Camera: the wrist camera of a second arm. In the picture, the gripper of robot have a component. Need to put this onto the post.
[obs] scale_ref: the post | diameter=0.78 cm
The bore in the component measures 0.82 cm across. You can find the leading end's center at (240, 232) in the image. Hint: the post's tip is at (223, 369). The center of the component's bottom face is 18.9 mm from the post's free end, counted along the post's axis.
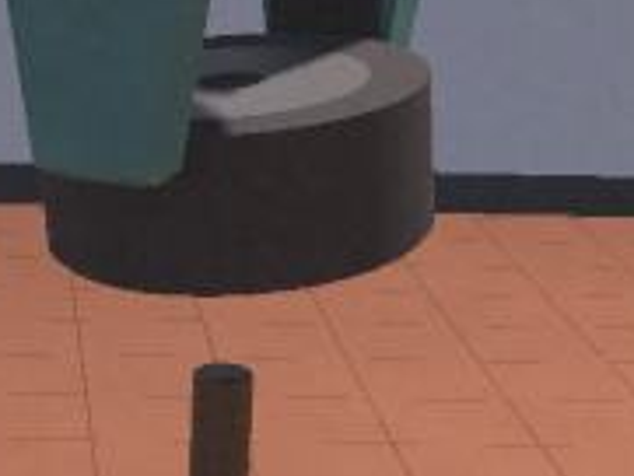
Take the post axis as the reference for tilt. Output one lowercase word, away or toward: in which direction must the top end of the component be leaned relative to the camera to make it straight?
away
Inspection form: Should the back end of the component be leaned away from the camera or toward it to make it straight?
The back end should be leaned 5° away from the camera.
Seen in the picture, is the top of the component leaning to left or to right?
left
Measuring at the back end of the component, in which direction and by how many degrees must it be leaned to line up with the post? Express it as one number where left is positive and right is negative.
-6°
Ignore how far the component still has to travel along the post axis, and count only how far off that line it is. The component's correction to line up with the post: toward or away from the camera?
Away
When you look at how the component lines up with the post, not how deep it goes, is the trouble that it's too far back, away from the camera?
No
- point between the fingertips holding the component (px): (230, 140)
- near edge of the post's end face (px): (223, 377)
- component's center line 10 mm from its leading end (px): (235, 153)
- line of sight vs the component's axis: 72°
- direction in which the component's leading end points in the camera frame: [0.07, 0.92, 0.39]
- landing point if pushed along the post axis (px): (233, 379)
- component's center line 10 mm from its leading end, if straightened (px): (244, 151)
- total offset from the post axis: 4.3 mm
